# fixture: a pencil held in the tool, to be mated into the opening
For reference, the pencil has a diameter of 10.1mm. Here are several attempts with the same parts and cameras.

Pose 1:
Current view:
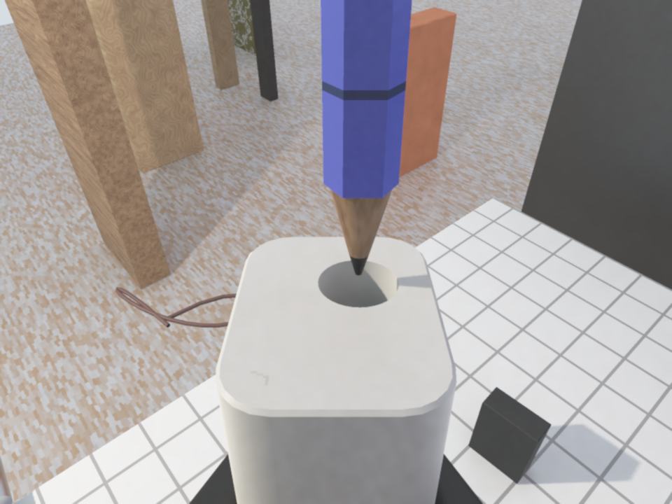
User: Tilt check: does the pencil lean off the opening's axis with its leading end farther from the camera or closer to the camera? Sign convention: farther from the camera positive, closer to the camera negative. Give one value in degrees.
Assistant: 0
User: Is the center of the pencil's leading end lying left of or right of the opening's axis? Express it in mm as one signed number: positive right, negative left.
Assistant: 0
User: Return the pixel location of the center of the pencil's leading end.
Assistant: (358, 273)
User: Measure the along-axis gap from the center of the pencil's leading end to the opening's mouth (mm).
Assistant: 2 mm

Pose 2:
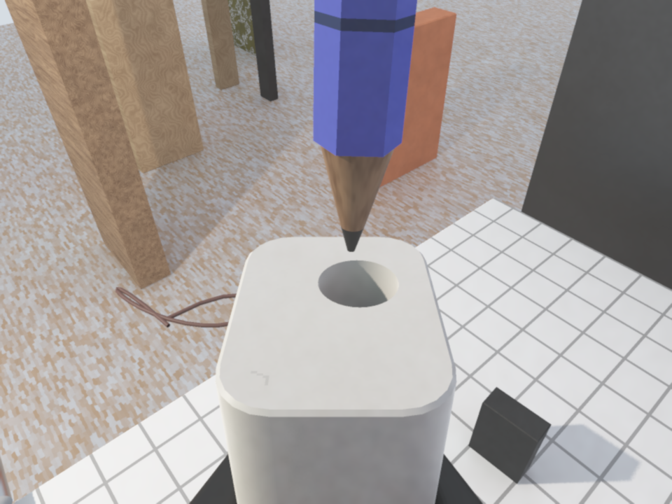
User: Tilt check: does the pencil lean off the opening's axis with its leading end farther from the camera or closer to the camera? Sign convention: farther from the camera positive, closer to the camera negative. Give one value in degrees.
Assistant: +1
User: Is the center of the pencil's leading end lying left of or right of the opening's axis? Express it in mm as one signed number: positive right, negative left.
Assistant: -1
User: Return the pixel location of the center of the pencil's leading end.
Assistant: (351, 250)
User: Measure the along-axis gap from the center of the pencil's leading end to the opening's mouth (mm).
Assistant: 10 mm

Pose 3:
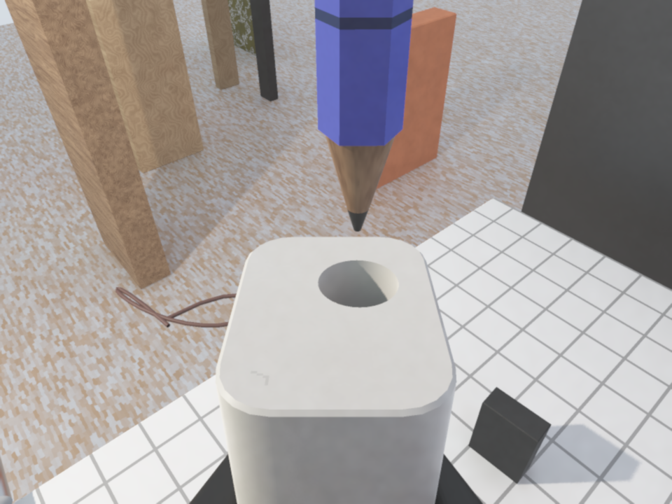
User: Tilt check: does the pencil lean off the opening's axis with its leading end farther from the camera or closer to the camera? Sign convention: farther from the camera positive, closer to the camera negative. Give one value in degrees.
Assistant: +6
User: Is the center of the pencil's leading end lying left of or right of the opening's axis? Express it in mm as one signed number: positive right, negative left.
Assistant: 0
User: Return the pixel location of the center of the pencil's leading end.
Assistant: (357, 229)
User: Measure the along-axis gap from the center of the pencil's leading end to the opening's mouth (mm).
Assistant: 10 mm

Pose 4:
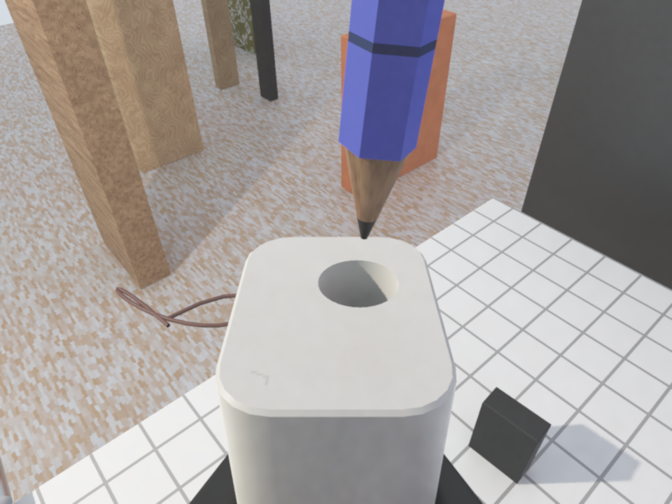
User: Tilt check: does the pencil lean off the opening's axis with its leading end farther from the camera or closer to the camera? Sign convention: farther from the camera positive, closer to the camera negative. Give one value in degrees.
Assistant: +4
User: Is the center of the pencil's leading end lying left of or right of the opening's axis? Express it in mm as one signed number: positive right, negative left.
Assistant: +1
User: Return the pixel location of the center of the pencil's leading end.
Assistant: (364, 237)
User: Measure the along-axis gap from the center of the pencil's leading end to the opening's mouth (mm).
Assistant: 7 mm

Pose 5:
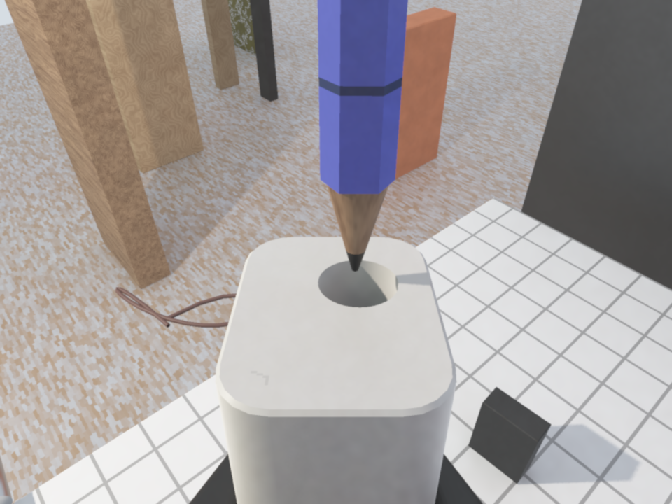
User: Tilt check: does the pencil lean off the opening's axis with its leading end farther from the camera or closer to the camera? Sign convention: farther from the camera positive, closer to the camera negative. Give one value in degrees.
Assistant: 0
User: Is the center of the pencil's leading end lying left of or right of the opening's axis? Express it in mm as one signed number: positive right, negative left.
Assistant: -1
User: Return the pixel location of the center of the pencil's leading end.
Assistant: (355, 269)
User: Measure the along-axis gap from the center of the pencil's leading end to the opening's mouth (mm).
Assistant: 2 mm

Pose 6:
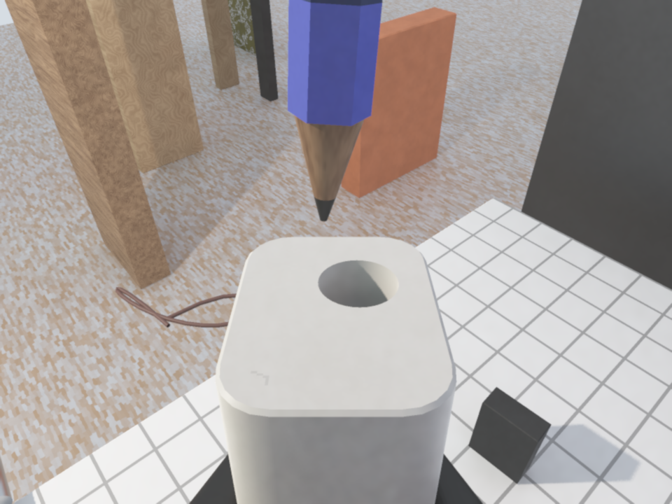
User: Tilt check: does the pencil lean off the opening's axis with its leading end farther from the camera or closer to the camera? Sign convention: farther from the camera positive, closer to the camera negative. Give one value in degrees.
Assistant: 0
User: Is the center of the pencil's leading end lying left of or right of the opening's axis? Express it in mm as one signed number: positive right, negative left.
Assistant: -5
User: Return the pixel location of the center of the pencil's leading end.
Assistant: (323, 219)
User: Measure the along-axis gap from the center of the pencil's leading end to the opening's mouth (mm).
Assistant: 12 mm

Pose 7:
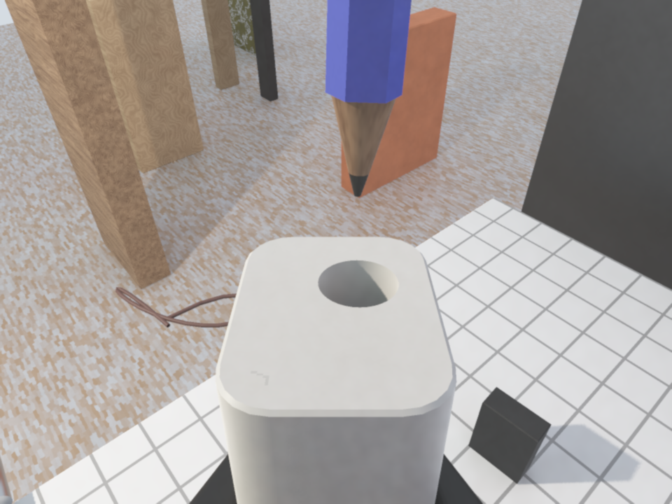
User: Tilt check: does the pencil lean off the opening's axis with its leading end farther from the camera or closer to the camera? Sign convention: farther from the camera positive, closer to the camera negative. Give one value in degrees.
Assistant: -1
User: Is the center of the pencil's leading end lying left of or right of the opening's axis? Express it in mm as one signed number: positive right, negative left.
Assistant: 0
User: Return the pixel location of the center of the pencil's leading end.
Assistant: (357, 195)
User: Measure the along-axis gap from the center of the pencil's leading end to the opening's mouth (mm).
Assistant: 12 mm

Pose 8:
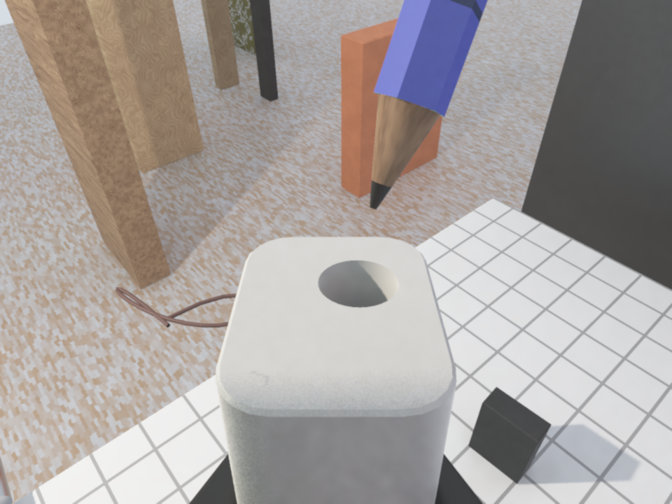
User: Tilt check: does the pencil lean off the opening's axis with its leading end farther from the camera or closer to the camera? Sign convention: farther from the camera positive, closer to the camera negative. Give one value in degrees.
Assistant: -19
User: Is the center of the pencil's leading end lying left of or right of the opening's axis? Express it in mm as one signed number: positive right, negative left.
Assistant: +2
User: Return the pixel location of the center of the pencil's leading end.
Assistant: (373, 208)
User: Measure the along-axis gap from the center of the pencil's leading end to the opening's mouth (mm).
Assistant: 12 mm
